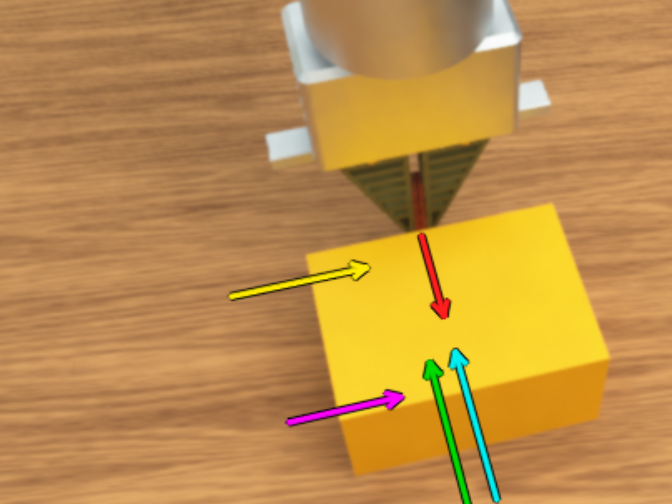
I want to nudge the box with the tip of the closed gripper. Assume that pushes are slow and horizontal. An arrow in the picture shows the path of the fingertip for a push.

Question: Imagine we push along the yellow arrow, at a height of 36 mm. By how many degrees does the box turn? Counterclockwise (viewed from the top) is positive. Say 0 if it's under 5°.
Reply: -17
